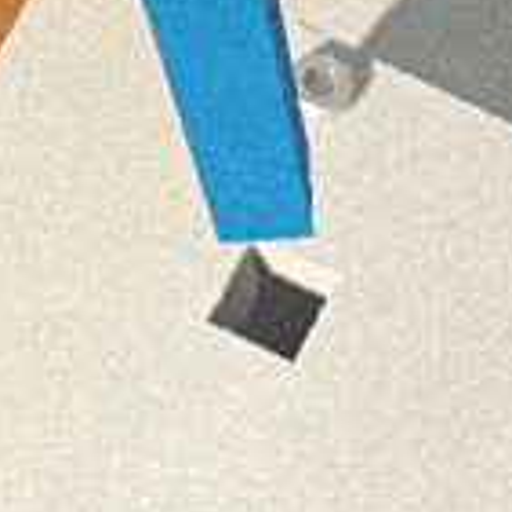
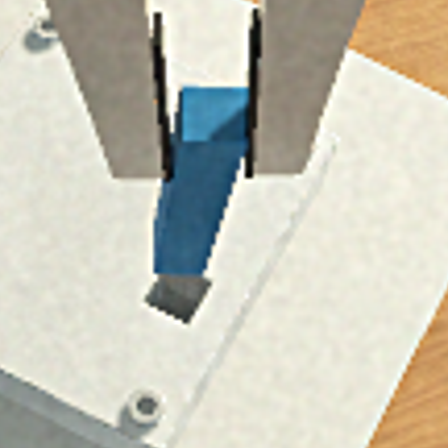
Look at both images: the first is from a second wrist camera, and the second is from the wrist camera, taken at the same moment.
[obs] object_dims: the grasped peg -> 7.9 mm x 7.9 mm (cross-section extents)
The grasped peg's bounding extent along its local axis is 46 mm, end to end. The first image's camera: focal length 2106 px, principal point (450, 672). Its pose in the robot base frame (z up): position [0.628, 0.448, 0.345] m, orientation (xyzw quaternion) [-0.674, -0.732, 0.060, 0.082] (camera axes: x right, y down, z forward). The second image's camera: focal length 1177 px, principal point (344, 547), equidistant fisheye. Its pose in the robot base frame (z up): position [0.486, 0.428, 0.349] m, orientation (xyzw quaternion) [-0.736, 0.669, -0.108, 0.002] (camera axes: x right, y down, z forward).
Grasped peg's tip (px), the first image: (264, 198)
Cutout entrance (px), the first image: (272, 300)
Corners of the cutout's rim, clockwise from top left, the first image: (251, 239), (337, 279), (294, 361), (208, 320)
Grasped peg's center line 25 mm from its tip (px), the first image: (224, 41)
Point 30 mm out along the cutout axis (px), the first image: (256, 157)
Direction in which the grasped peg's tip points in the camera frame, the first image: [0.03, 0.23, 0.97]
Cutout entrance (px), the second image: (177, 292)
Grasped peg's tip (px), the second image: (178, 251)
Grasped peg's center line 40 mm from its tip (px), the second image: (208, 136)
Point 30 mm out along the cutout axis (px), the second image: (181, 219)
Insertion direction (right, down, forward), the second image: [-0.15, 0.15, 0.98]
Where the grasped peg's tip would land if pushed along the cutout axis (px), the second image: (175, 297)
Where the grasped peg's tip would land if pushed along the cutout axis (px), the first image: (275, 289)

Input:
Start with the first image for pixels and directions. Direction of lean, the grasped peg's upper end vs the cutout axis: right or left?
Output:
Left

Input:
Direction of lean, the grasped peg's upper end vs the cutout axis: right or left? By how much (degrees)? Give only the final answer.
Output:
Left, 4 degrees

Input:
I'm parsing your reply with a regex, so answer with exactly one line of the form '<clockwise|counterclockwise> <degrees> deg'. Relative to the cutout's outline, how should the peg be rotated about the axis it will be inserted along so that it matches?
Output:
clockwise 29 deg

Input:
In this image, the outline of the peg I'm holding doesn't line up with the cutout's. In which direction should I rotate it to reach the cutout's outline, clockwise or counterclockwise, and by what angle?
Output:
Clockwise, 29°.

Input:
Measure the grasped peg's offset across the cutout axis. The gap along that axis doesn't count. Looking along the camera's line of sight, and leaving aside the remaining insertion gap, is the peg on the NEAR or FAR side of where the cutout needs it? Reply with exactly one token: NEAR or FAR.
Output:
FAR

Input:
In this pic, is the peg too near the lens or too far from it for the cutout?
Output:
Too far

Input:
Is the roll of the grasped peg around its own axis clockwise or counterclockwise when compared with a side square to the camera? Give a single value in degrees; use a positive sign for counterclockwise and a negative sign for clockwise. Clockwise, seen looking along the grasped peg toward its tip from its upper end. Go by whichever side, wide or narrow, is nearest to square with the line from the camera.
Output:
-11

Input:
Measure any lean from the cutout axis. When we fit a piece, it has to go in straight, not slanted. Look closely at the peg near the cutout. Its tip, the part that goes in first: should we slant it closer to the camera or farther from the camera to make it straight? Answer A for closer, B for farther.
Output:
B

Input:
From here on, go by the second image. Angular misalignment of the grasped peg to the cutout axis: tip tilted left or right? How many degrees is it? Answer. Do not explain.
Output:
Left, 4 degrees
